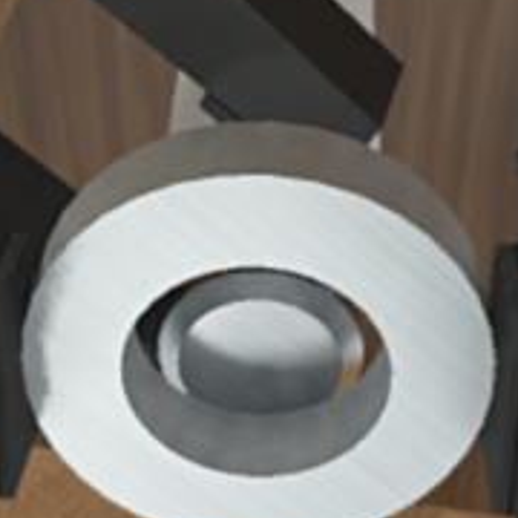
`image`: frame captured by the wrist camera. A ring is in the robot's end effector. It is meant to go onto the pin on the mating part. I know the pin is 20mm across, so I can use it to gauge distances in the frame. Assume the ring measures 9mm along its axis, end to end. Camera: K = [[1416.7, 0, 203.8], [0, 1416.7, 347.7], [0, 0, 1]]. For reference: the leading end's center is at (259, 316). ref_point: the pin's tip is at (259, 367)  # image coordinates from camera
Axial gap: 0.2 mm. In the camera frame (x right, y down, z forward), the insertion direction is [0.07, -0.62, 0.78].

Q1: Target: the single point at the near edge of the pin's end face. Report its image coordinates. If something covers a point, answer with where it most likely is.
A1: (263, 300)
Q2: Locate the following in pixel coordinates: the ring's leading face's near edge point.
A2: (271, 120)
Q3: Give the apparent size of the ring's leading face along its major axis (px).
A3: 446 px
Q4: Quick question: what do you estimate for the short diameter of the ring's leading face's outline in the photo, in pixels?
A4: 357 px
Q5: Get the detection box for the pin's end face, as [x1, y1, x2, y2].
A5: [177, 301, 341, 428]
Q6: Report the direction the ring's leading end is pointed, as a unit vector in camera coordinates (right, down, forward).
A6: [0.07, -0.62, 0.78]
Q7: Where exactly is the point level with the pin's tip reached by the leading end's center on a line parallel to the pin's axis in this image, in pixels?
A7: (259, 315)
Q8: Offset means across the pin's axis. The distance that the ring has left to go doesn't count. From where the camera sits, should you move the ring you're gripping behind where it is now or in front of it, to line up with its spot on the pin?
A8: Behind
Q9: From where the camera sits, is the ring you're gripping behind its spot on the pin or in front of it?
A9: In front
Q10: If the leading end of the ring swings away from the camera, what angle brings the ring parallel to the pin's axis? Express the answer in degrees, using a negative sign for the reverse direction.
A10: 0.0
